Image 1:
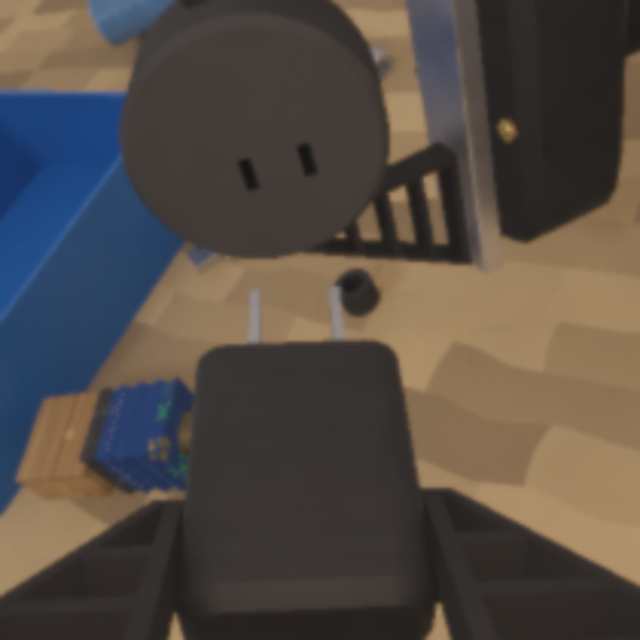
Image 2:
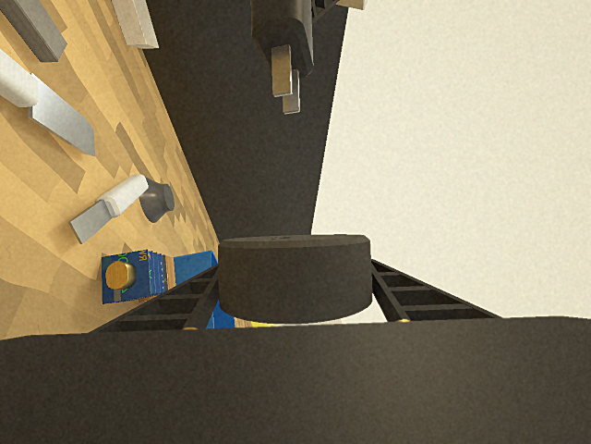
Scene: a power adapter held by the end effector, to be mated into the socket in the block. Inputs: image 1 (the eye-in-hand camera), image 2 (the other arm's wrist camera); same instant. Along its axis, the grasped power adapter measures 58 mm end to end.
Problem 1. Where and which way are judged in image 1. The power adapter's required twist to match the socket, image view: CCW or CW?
CCW
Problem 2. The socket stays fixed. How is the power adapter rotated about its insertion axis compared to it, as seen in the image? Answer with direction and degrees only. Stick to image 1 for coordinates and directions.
clockwise 13 degrees
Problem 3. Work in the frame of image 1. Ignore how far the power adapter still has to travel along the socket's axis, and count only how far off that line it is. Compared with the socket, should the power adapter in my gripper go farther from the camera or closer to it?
It should go farther from the camera.
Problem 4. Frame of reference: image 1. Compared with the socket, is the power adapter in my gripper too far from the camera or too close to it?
It's too close to the camera.
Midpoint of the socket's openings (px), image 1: (277, 167)
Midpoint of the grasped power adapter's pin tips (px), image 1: (295, 302)
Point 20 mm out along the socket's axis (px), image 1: (278, 222)
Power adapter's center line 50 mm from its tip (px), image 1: (306, 577)
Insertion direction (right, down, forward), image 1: [-0.03, -0.71, 0.71]
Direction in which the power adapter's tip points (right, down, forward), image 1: [-0.03, -0.71, 0.71]
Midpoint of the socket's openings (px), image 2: (283, 237)
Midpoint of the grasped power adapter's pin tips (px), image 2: (287, 104)
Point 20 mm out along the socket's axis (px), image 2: (281, 183)
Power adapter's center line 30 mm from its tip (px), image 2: (284, 23)
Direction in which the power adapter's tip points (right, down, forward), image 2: [0.03, 1.00, -0.03]
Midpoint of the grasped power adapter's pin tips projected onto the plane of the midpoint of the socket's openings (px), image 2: (291, 237)
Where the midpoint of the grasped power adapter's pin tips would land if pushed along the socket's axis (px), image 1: (289, 151)
